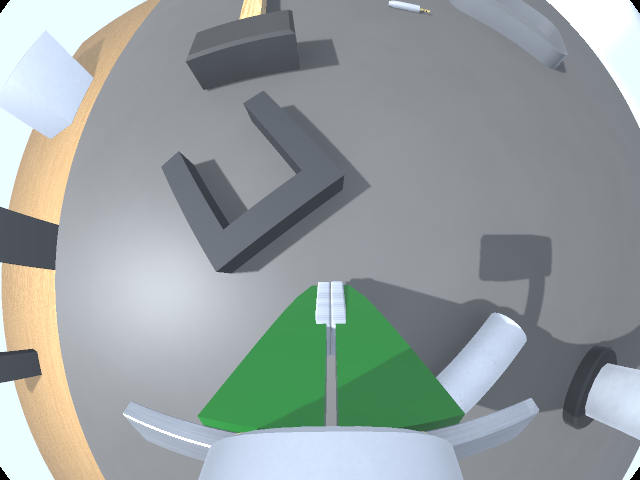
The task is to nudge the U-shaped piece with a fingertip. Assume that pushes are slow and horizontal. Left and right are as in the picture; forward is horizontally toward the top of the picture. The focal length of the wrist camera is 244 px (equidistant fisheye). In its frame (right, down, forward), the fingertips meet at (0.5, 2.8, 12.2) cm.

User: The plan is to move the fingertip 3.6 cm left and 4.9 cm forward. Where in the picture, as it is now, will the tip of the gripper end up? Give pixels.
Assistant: (264, 203)

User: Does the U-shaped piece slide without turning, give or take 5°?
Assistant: Yes.

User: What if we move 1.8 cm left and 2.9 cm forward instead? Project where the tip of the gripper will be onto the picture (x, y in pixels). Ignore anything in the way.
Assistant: (295, 238)

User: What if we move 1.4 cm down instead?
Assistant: (330, 293)

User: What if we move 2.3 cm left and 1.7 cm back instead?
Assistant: (286, 327)

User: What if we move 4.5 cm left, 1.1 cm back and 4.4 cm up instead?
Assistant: (205, 327)
